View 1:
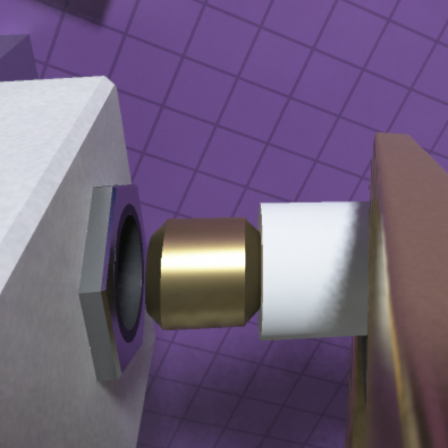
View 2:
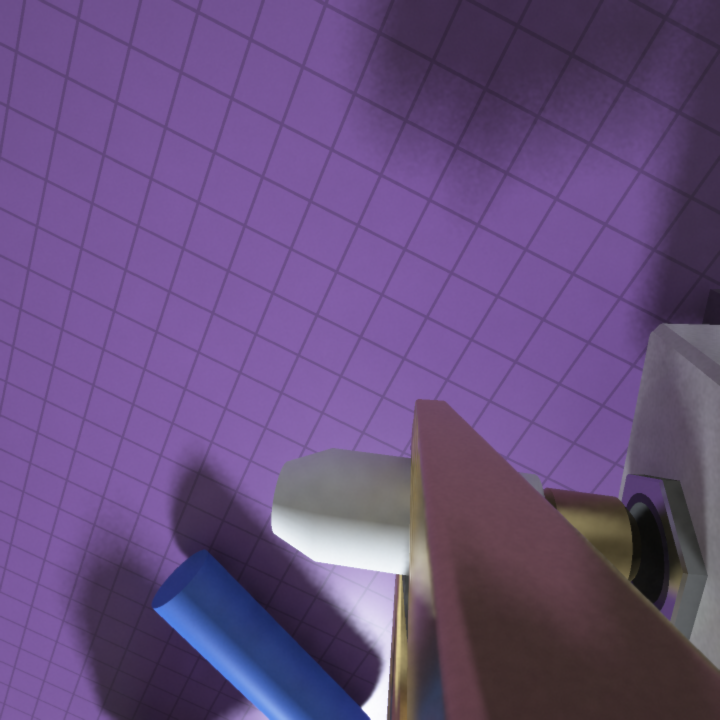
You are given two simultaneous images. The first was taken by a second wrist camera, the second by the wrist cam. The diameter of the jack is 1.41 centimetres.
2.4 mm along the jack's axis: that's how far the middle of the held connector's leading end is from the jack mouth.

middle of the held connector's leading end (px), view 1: [150, 273]
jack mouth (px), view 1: [130, 270]
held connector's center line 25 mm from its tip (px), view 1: [341, 266]
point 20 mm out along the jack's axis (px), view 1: [286, 255]
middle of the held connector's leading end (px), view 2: [627, 545]
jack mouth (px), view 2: [643, 551]
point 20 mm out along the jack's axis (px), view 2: [505, 540]
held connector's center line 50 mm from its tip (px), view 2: [299, 499]
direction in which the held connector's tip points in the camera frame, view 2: [0.99, 0.11, -0.10]
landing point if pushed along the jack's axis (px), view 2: [644, 547]
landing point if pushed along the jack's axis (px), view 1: [131, 275]

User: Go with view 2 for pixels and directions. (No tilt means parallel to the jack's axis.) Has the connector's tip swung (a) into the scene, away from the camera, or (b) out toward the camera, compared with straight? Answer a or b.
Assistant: a

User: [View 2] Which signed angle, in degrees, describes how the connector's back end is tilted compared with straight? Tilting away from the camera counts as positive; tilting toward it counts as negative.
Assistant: -3°

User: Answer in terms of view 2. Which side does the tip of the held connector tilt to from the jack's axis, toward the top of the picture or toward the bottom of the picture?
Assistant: down

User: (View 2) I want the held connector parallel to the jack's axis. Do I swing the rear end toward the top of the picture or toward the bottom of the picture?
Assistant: down

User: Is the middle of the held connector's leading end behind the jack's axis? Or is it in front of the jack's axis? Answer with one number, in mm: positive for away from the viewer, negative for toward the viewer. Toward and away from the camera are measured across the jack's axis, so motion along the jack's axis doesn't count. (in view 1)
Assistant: 0.5

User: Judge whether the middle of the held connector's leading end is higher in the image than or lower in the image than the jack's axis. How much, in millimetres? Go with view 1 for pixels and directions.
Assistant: lower, 0.6 mm
